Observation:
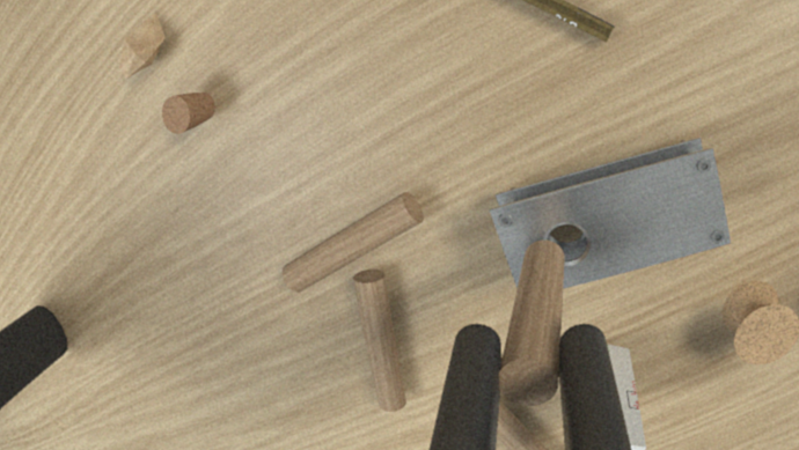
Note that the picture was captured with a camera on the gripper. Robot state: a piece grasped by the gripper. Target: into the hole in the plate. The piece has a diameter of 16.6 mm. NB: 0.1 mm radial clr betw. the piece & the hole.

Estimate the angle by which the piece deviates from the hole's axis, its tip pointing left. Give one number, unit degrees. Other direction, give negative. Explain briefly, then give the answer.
Tip at (544, 258)
50 mm back along its center line: (536, 321)
If it were straight, that would be at (539, 322)
The difference has a component of 2.9 px left
At about 3.07 px/mm, that's 2.9 / 3.07 = 0.9 mm
Its back end leans asin(0.9 / 50) = 1° that way, so its tip points right
So: -1
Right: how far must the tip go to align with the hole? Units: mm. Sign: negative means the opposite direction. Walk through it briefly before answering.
Tip at (544, 258), hole at (566, 244)
Gap along the axis ≈ 2.7 mm
Pushed straight in, it lands at (544, 255)
Its miss has a component of 21.7 px left
Scale that way ≈ 2.42 px/mm
Offset = 21.7 / 2.42 = 9.0 mm
So: 9.0
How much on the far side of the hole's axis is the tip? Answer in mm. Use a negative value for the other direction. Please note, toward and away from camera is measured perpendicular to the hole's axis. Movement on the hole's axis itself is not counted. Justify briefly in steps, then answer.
Tip at (544, 258), hole at (566, 244)
Gap along the axis ≈ 2.7 mm
Pushed straight in, it lands at (544, 255)
Its miss has a component of 12.3 px away from the camera
Scale that way ≈ 2.21 px/mm
Offset = 12.3 / 2.21 = 5.6 mm
So: 5.6
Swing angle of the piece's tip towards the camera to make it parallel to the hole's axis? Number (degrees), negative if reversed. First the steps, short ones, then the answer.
If it were straight, the piece would be seen about 25° from end-on
It's seen about 24° from end-on
Its back end leans 25 - 24 = 1° towards the camera, so its tip points away from the camera
So: 1
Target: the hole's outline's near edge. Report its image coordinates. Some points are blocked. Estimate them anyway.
(567, 225)
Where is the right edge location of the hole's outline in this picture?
(587, 245)
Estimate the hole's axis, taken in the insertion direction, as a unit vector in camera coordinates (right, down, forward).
[0.06, -0.32, 0.95]
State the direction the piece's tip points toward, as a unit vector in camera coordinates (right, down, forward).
[0.08, -0.32, 0.95]
